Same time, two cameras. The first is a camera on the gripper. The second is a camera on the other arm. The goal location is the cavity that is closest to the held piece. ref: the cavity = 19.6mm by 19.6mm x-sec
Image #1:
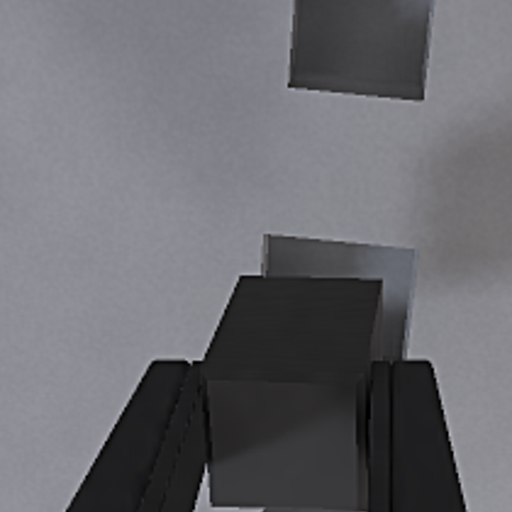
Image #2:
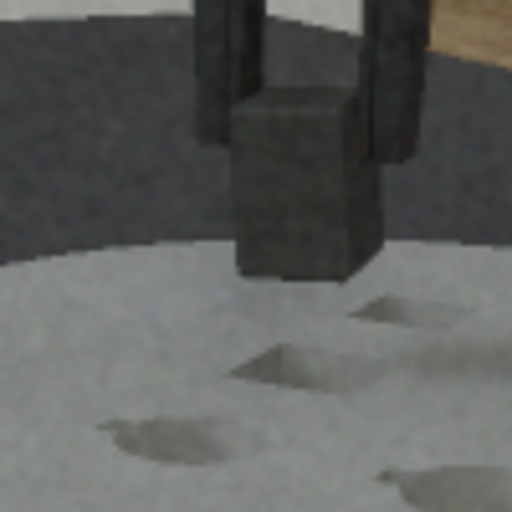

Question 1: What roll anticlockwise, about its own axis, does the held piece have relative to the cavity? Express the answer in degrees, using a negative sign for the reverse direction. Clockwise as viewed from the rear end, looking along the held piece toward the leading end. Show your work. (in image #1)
Across its leading end, its midline runs from (252, 336) to (376, 339)
Matched to the cavity, that would run from (252, 330) to (376, 345)
So it's rolled about 6° anticlockwise
Answer: 6
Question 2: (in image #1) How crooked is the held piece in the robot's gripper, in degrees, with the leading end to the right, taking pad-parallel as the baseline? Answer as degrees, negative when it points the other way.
4
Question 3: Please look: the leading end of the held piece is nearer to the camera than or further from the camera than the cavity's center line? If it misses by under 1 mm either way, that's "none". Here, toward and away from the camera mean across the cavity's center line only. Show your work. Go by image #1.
Image #1: leading end at (314, 338), cavity at (334, 314)
Image #2: leading end at (312, 266), cavity at (314, 369)
Let g be the gap along the axis, d the offset away from image #1's camera, and s the offset to the right in image #1
s ≈ -2.1 mm
In image #1 it looks 3.1 mm out along the axis: 0.38 g + 0.93 d + 0.02 s = 3.1
In image #2 it looks 14.4 mm out along the axis: 0.96 g - 0.25 d - 0.12 s = 14.4
Solving: g = 14.1 mm, d = -2.4 mm
Answer: Nearer
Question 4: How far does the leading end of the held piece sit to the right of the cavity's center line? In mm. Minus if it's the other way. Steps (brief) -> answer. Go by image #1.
Leading end at (314, 338), cavity at (334, 314)
Gap along the axis ≈ 14.1 mm
Pushed straight in, it lands at (320, 294)
Its miss has a component of 16.7 px to the left
Scale that way ≈ 7.84 px/mm
Offset = 16.7 / 7.84 = 2.1 mm
Answer: -2.1
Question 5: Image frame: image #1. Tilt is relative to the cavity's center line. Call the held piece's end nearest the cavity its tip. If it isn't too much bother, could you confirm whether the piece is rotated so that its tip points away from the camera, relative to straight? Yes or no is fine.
No
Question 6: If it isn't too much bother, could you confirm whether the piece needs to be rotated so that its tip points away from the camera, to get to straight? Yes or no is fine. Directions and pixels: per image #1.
Yes
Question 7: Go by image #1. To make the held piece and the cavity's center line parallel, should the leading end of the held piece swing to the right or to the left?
Left
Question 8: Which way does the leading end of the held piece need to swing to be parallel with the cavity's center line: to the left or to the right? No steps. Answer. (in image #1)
Left
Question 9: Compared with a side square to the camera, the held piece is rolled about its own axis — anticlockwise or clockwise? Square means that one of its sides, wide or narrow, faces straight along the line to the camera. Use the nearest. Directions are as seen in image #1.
Anticlockwise
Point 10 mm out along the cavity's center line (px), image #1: (331, 345)
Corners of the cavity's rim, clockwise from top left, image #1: (263, 233), (419, 249), (402, 389), (253, 375)
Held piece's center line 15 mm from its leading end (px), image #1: (296, 401)
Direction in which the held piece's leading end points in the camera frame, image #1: [0.08, -0.45, 0.89]
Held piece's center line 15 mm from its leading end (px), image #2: (306, 162)
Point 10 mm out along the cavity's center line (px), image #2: (317, 300)
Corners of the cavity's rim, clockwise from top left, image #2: (220, 375), (282, 342), (405, 362), (350, 397)
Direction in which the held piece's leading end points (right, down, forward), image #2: [0.04, 0.95, 0.31]
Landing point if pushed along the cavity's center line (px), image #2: (308, 362)
